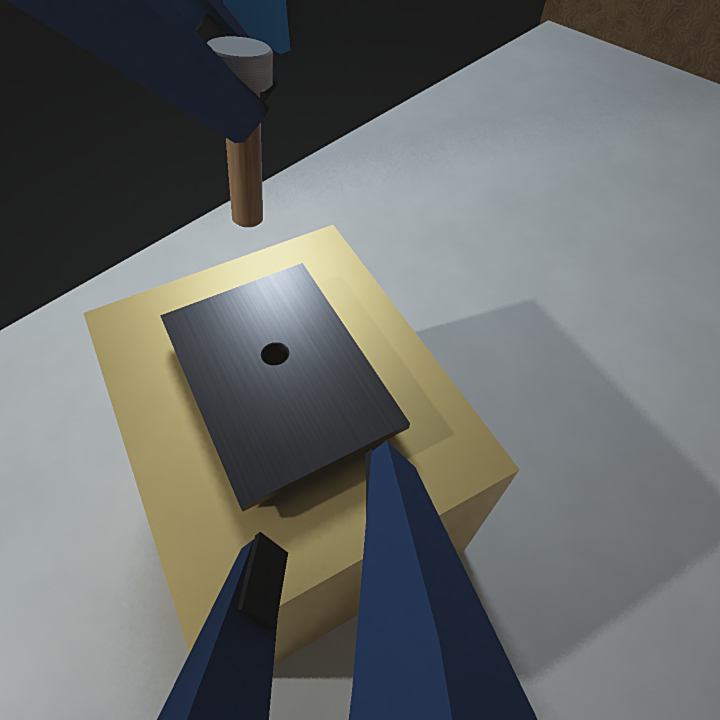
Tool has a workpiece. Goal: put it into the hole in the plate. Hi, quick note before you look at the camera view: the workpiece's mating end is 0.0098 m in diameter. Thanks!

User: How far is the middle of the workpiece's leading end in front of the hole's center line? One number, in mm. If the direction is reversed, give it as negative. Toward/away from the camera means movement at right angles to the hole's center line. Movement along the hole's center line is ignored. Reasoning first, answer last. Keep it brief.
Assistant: Bottom at (247, 220), hole at (275, 353)
Gap along the axis ≈ 74.5 mm
Pushed straight in, it lands at (276, 354)
Its miss has a component of 1.4 px toward the viewer
Scale that way ≈ 1.84 px/mm
Offset = 1.4 / 1.84 = 0.8 mm
Final answer: 0.8
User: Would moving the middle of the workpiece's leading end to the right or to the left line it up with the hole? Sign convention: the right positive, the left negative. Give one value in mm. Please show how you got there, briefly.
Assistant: Bottom at (247, 220), hole at (275, 353)
Gap along the axis ≈ 74.5 mm
Pushed straight in, it lands at (276, 354)
Its miss has a component of 1.2 px to the right
Scale that way ≈ 2.3 px/mm
Offset = 1.2 / 2.3 = 0.5 mm
Final answer: -0.5
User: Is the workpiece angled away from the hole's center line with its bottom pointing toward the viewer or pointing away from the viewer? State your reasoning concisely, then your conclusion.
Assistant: If it were straight, the workpiece would be seen about 51° from end-on
It's seen about 58° from end-on
Its rear end leans 58 - 51 = 7° away from the viewer, so its bottom points toward the viewer
Final answer: Toward
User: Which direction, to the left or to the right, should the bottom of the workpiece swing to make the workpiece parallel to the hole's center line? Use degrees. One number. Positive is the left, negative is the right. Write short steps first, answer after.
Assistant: Bottom at (247, 220)
30 mm back along its center line: (242, 125)
If it were straight, that would be at (228, 133)
The difference has a component of 15.5 px to the right
At about 3.69 px/mm, that's 15.5 / 3.69 = 4.2 mm
Its rear end leans asin(4.2 / 30) = 8° that way, so its bottom points to the left
Final answer: -8
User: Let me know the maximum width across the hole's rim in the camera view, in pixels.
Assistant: 26 px
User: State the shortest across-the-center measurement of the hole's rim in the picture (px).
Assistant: 21 px
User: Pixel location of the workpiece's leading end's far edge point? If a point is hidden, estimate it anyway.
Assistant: (246, 214)
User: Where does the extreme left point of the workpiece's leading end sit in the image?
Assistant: (234, 221)
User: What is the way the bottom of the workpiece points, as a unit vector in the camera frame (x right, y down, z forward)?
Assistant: [-0.11, 0.69, 0.72]
